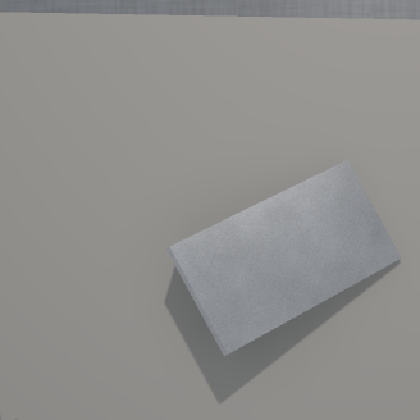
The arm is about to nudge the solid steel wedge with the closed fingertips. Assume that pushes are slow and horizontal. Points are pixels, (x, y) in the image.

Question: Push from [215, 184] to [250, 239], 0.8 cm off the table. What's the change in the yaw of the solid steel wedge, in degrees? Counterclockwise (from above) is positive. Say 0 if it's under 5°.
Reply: 0
